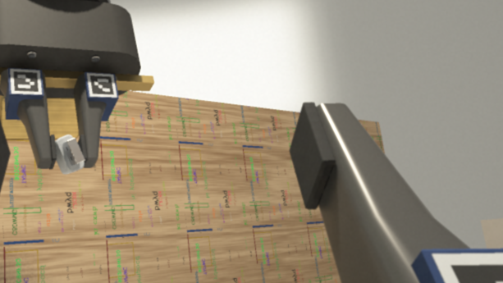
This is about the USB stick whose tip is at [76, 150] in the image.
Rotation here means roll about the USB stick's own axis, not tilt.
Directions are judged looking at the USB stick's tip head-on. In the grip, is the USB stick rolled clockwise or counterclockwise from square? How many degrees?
22.5 deg counterclockwise
